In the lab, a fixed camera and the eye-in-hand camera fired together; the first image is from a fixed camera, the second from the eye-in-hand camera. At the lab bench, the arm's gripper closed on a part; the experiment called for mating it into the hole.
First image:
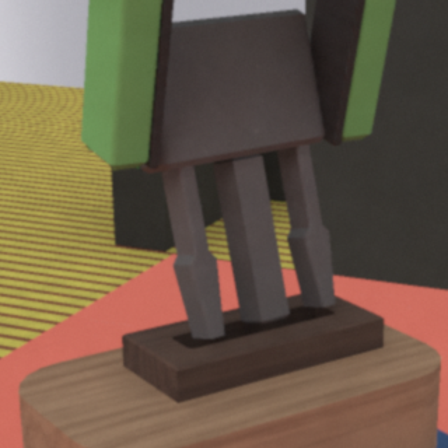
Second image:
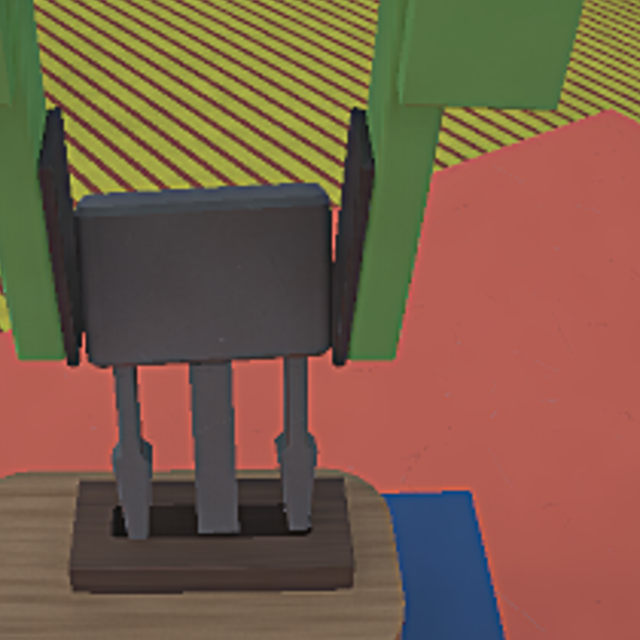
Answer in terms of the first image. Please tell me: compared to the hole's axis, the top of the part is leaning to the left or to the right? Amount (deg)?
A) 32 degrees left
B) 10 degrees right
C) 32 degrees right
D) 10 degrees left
D

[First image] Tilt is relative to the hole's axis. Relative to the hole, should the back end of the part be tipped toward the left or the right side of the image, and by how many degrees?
Toward the right side, 10 degrees

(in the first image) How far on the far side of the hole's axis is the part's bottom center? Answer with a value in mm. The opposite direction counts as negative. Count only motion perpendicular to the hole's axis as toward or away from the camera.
-0.8

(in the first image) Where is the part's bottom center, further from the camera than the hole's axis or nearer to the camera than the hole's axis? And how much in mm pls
Nearer, 0.8 mm

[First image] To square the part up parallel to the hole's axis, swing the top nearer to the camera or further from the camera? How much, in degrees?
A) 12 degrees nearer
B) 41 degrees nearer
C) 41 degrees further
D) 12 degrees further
A
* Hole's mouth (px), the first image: [255, 324]
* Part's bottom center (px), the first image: [265, 320]
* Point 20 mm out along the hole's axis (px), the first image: [254, 212]
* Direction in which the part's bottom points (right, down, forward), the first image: [0.17, 0.97, 0.18]
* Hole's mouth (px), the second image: [211, 521]
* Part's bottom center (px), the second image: [217, 523]
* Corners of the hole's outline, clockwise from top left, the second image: [113, 505], [309, 502], [312, 535], [110, 538]
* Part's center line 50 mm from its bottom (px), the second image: [201, 199]
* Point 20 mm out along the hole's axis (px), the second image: [208, 424]
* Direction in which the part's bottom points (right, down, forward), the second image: [0.05, 0.93, 0.36]
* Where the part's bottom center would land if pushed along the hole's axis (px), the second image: [218, 529]
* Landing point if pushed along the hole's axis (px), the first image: [265, 326]

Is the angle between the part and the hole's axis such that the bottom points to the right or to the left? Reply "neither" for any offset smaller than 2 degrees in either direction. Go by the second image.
neither

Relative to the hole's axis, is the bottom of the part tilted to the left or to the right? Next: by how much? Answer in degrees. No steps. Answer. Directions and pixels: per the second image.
Right, 1 degree

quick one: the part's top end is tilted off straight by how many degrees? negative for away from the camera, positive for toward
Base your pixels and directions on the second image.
-15°
